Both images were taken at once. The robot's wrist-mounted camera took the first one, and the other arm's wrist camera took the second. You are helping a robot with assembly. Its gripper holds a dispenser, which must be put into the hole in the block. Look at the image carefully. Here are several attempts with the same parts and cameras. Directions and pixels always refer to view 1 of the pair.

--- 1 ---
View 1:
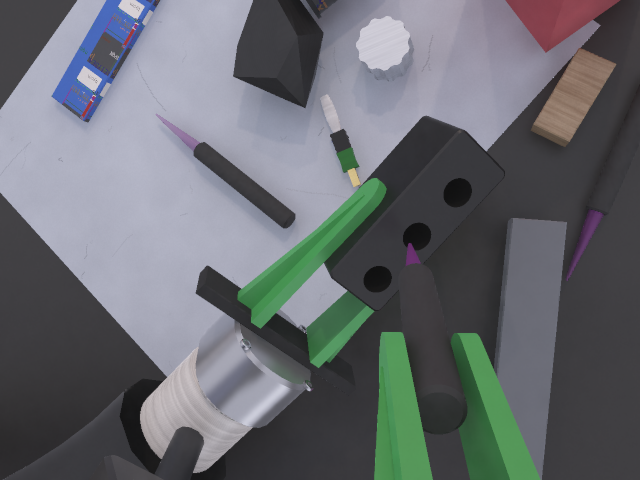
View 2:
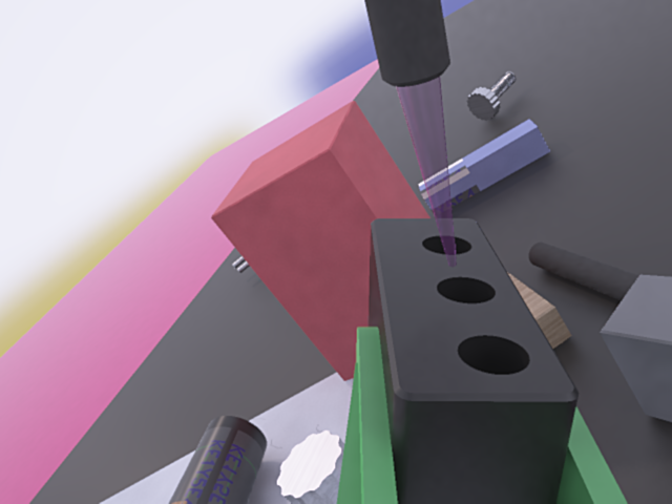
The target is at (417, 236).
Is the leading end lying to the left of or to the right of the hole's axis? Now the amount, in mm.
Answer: Left, 5 mm
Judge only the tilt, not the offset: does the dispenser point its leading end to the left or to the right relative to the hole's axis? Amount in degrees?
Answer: Right, 16 degrees
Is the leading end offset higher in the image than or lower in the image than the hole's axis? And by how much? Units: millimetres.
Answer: 0 mm

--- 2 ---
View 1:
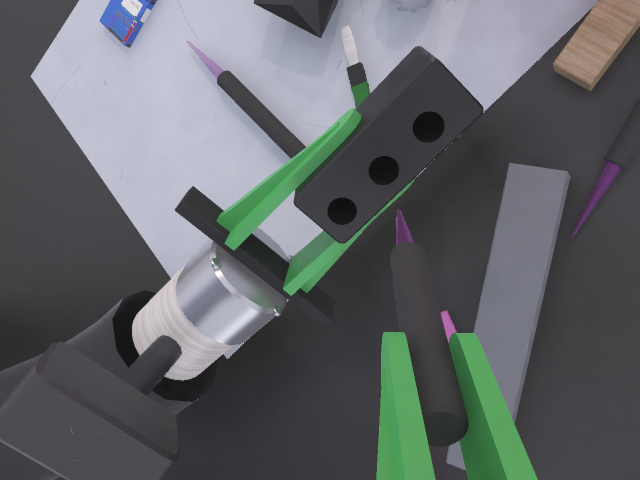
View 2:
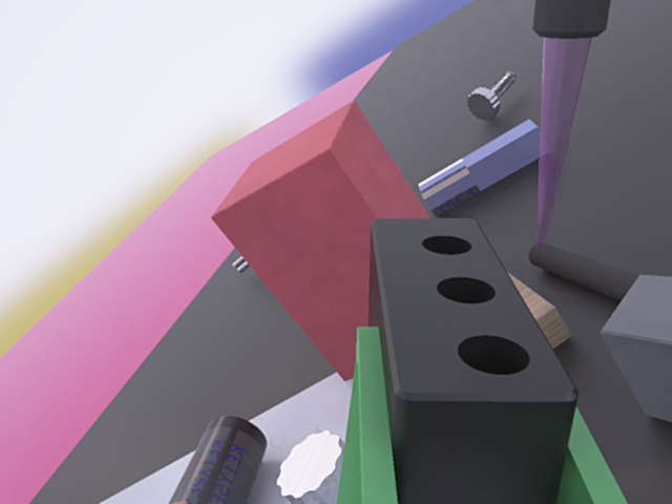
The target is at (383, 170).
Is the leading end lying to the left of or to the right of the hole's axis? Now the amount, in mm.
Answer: Right, 1 mm
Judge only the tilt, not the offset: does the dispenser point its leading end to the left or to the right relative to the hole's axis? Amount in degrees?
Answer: Right, 2 degrees
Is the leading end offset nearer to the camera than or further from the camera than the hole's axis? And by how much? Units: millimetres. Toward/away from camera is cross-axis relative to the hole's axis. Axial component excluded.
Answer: Further, 12 mm
